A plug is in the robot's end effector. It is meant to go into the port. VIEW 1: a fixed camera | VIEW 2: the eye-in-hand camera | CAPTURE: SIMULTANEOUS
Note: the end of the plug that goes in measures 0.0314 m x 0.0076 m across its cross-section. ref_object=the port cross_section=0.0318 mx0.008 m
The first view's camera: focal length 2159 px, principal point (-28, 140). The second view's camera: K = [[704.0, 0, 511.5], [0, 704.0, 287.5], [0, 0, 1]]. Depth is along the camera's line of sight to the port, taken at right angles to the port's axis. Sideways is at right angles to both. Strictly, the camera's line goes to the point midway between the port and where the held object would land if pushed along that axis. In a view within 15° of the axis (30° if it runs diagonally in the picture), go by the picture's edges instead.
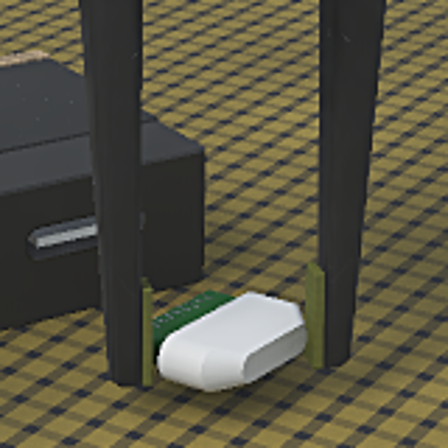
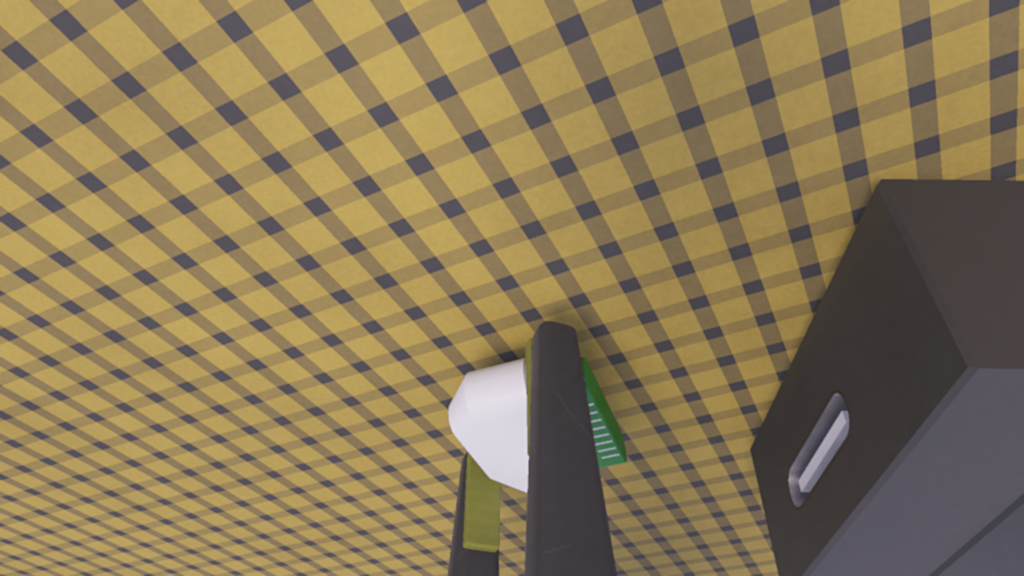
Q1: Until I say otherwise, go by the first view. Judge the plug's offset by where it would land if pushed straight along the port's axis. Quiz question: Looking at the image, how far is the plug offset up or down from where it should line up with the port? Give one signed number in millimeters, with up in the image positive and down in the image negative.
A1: -6.0 mm
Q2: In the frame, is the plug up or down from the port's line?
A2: It's down from the line in the frame.
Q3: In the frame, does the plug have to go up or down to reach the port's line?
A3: It has to go up in the frame.
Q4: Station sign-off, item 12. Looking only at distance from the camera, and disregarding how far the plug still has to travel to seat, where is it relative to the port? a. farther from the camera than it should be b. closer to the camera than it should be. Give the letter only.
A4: a
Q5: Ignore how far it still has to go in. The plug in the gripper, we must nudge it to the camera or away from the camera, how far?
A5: To the camera, 5.5 mm.
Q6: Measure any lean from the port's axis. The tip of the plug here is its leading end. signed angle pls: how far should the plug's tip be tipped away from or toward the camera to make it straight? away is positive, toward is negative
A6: +13°
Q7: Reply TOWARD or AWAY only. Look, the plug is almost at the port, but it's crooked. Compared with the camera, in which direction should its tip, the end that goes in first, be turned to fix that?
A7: AWAY
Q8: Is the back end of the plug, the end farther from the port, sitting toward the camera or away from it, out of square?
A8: Away from it
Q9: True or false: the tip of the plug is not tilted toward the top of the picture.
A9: True
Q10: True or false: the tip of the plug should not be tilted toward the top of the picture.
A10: False
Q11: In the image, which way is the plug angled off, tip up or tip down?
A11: Tip down
